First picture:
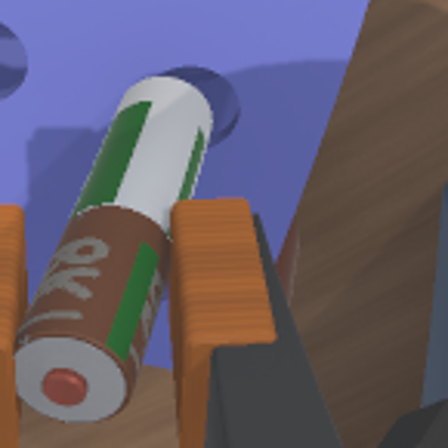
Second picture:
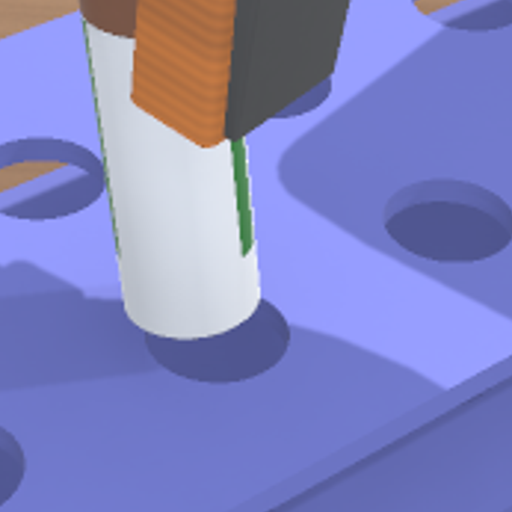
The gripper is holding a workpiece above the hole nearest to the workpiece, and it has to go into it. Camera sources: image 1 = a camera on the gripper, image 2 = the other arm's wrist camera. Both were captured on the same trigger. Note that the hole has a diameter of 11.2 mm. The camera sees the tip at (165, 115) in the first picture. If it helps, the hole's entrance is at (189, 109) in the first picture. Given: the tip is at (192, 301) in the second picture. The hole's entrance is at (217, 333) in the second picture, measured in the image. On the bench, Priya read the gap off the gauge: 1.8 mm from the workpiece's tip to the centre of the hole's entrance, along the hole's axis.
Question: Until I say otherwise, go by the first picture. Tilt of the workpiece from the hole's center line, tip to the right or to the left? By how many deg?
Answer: right, 7°
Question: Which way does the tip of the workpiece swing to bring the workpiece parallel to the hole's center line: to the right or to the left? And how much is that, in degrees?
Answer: left, 7°
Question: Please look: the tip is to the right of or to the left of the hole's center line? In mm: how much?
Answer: left, 3 mm
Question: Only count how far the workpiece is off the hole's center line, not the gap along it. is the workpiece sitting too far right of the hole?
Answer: no
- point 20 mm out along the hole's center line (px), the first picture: (181, 211)
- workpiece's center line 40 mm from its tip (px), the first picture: (79, 350)
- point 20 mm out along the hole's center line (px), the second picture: (217, 120)
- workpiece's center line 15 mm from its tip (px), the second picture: (172, 134)
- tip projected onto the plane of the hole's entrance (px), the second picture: (193, 318)
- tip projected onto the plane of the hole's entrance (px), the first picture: (166, 107)
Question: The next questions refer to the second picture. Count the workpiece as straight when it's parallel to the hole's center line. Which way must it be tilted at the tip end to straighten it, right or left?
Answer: left
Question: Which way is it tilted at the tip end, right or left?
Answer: right
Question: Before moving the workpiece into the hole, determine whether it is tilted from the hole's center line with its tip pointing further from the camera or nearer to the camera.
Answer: nearer
